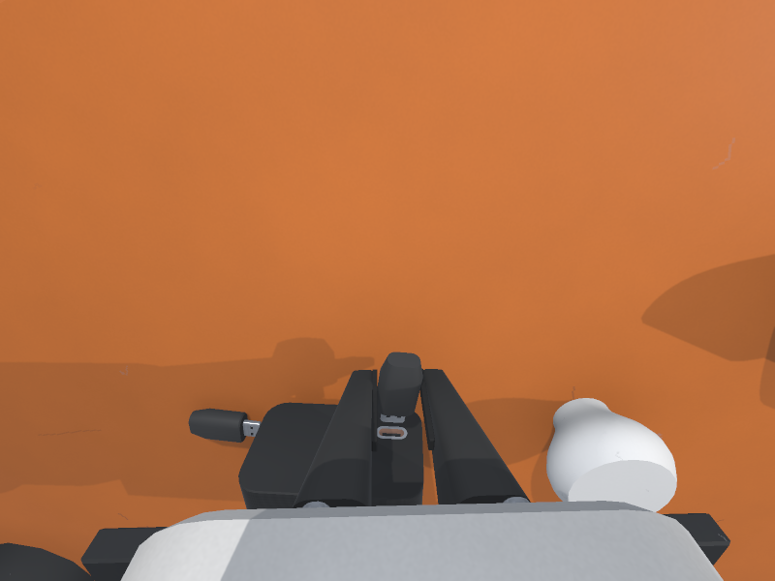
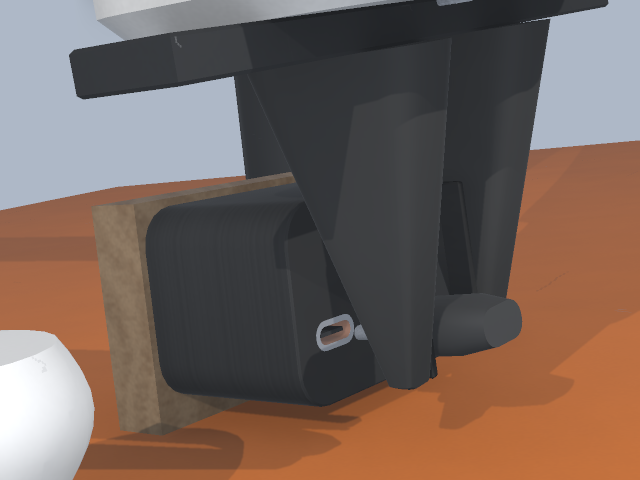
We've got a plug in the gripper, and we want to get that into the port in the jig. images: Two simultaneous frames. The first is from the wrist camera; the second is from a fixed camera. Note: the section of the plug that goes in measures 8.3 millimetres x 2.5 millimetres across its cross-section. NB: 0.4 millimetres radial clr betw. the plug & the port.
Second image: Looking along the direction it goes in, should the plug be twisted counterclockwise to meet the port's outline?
No.
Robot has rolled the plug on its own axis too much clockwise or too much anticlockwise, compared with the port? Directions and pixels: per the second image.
anticlockwise
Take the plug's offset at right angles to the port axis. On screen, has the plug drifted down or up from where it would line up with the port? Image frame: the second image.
Up
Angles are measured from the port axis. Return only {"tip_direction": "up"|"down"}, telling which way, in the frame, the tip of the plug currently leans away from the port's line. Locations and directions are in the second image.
{"tip_direction": "down"}
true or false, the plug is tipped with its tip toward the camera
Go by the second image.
false
